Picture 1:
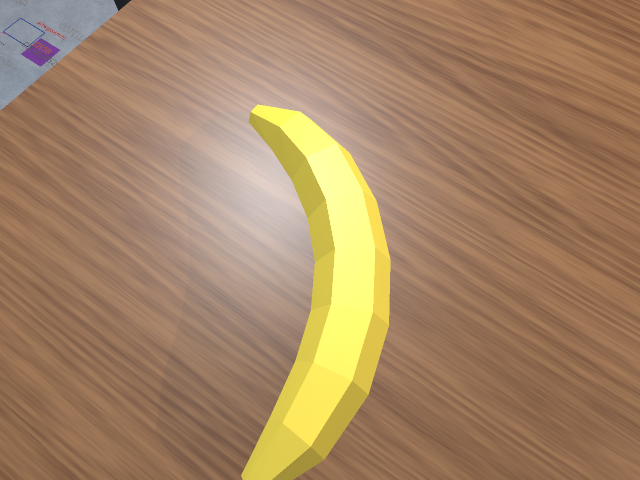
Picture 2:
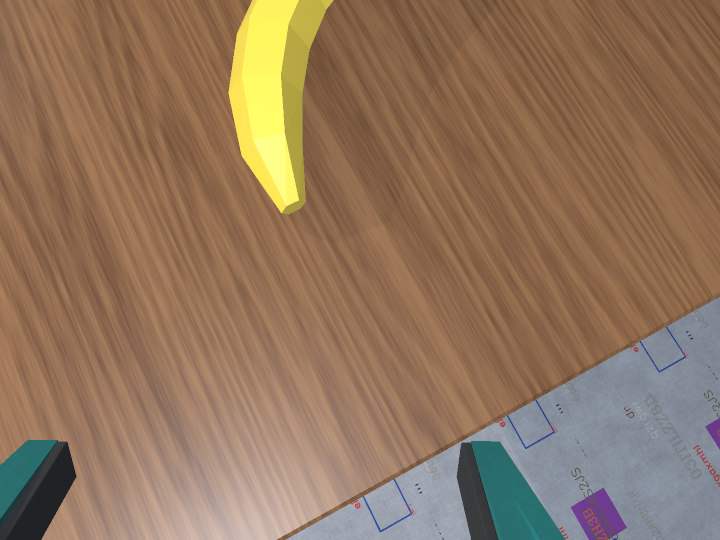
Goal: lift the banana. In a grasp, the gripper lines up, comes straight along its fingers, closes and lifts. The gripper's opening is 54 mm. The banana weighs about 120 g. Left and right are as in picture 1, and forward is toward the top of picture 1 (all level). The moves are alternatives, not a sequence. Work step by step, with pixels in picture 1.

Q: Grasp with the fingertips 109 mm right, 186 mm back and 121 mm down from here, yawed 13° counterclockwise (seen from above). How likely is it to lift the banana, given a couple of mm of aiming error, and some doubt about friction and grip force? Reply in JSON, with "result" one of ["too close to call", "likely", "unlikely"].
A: Open fingertips: (317, 323) and (415, 240)
Their height above the table: 38 mm
Way in: clear.
Between the pads: nothing. They close 8 mm short of it.
Answer: {"result": "unlikely"}

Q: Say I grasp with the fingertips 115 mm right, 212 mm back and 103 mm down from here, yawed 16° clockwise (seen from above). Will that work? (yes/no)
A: Open fingertips: (317, 347) and (467, 317)
Their height above the table: 56 mm
Way in: clear.
Between the pads: nothing. They close 37 mm to the side of it.
Answer: no
